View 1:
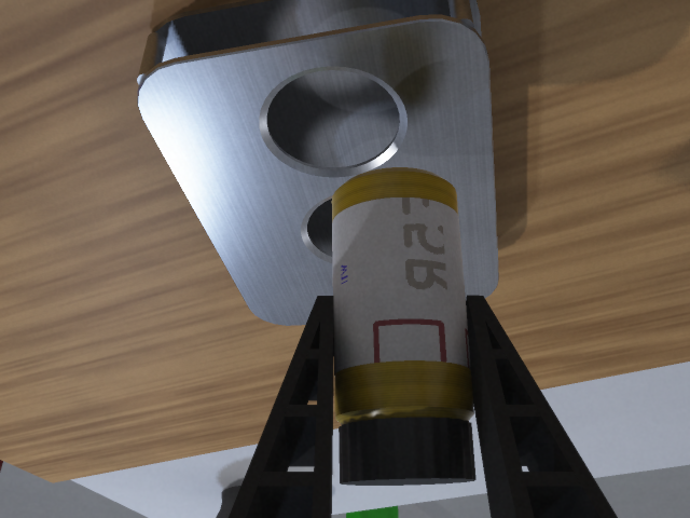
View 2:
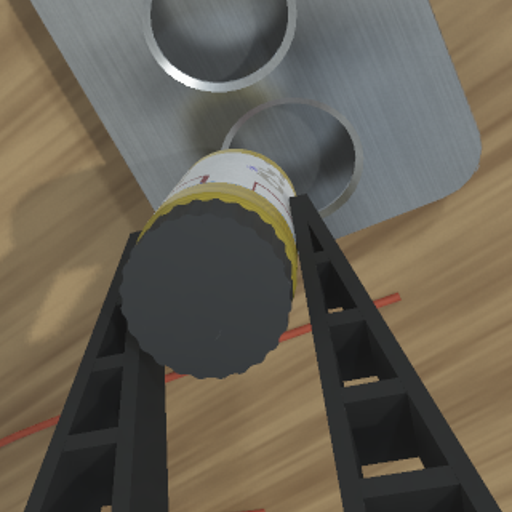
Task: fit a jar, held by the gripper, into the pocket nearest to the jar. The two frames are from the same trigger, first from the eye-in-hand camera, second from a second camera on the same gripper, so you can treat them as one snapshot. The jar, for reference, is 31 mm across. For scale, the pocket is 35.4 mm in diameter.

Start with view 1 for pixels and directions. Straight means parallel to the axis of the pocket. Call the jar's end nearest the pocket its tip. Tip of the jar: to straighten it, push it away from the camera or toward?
Away
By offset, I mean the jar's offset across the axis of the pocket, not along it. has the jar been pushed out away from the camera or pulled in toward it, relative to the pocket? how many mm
pushed out away from the camera, 3 mm
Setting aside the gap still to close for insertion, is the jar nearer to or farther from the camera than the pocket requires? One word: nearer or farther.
farther
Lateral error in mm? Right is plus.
15 mm
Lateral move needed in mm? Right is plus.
-15 mm
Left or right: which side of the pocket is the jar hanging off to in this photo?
right
